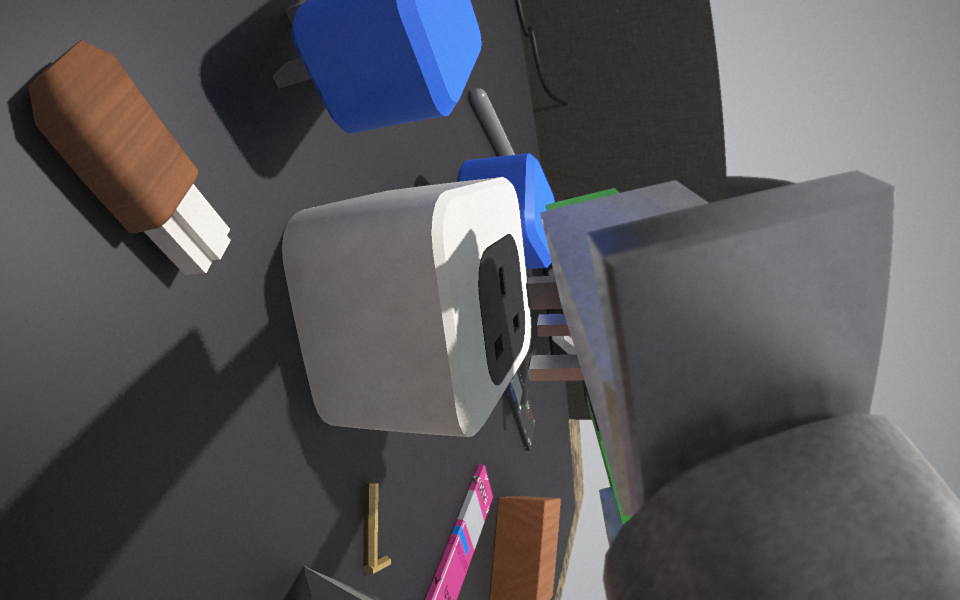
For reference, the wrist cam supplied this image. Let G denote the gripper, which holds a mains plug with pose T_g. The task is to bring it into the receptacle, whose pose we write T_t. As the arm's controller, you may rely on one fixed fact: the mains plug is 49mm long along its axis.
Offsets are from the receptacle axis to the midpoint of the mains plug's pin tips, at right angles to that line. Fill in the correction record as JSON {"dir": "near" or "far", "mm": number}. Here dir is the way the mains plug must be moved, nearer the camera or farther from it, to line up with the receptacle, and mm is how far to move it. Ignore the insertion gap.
{"dir": "far", "mm": 14.3}
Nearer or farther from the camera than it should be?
nearer
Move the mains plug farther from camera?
Yes
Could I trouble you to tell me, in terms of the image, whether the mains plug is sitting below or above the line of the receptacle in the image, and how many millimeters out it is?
Below, 3.5 mm
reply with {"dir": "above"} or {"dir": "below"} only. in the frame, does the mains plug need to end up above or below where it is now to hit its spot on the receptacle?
{"dir": "above"}
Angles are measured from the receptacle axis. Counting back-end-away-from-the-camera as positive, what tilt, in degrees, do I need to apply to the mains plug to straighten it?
-5 degrees
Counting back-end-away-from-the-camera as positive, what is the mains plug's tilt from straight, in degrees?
5 degrees
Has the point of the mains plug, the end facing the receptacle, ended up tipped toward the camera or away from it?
Toward the camera
